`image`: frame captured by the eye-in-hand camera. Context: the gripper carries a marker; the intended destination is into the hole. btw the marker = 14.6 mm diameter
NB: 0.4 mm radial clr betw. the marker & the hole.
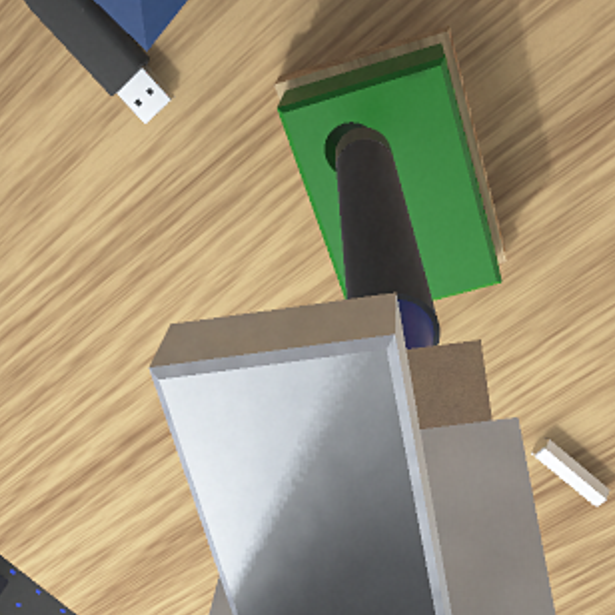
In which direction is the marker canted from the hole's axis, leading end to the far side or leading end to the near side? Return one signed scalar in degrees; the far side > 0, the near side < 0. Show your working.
Leading end at (363, 155)
50 mm back along its center line: (375, 221)
If it were straight, that would be at (353, 223)
The difference has a component of 5.3 px to the near side
At about 4.53 px/mm, that's 5.3 / 4.53 = 1.2 mm
Its rear end leans asin(1.2 / 50) = 1° that way, so its leading end points to the far side
So: 1

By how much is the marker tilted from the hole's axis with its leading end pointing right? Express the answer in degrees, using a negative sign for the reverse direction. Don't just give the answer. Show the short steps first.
Leading end at (363, 155)
50 mm back along its center line: (375, 221)
If it were straight, that would be at (353, 223)
The difference has a component of 20.6 px right
At about 4.75 px/mm, that's 20.6 / 4.75 = 4.3 mm
Its rear end leans asin(4.3 / 50) = 5° that way, so its leading end points left
So: -5

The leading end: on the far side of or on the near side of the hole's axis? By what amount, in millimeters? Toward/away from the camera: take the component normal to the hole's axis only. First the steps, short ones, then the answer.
Leading end at (363, 155), hole at (352, 150)
Gap along the axis ≈ 19.1 mm
Pushed straight in, it lands at (366, 135)
Its miss has a component of 17.8 px to the near side
Scale that way ≈ 3.62 px/mm
Offset = 17.8 / 3.62 = 4.9 mm
So: near side, 4.9 mm

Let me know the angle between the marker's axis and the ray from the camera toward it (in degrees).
16 deg

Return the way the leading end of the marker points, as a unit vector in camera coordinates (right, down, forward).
[-0.09, -0.52, 0.85]

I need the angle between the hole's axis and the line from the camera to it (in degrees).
16 deg
